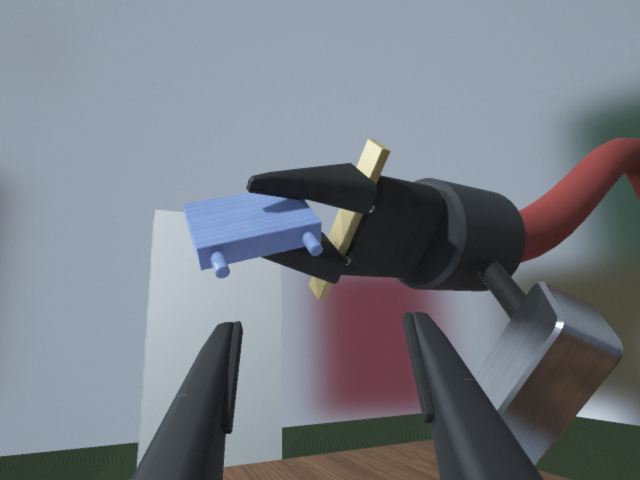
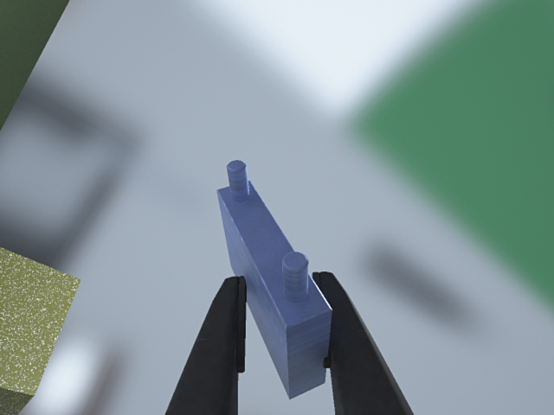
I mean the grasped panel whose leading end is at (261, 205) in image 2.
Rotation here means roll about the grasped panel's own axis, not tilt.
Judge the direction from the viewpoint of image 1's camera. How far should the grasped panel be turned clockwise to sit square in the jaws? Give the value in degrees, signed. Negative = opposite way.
21.1
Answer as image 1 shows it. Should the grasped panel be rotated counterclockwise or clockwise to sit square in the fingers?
Clockwise
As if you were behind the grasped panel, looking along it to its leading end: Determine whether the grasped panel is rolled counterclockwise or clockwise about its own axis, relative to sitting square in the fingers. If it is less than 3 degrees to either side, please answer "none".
Clockwise
